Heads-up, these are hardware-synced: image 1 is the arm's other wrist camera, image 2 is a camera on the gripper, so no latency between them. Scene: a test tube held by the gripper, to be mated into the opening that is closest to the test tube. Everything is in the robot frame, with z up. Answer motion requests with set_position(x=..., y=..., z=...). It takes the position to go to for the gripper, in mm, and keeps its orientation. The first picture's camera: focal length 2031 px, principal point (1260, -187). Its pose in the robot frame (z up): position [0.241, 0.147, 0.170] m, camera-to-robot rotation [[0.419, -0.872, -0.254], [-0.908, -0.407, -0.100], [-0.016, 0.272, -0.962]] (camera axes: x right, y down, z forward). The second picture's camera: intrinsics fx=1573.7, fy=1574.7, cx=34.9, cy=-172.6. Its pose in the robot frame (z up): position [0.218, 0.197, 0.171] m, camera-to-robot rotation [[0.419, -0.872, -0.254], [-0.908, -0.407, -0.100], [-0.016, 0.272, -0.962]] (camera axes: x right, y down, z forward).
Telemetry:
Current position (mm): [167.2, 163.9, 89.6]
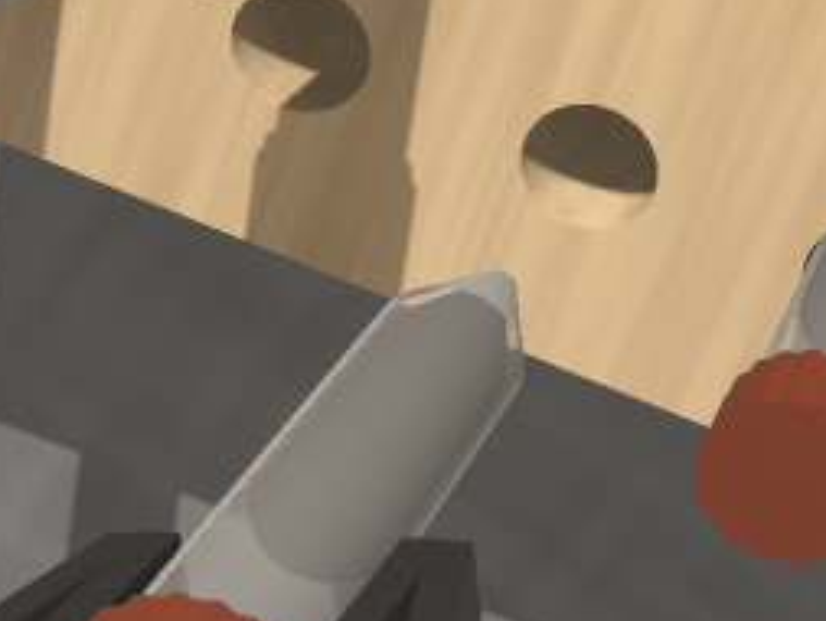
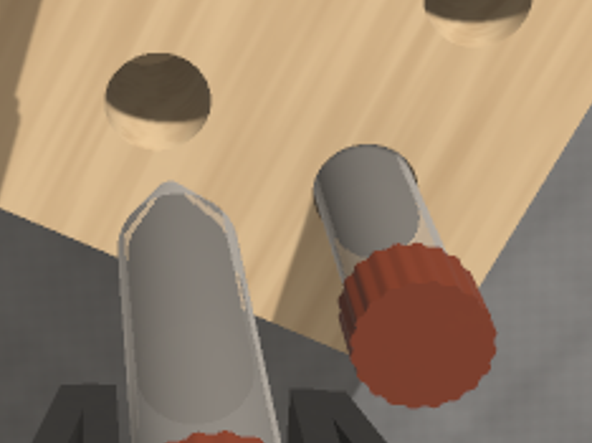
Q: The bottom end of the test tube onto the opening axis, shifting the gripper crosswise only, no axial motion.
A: set_position(x=167.2, y=163.9, z=89.6)
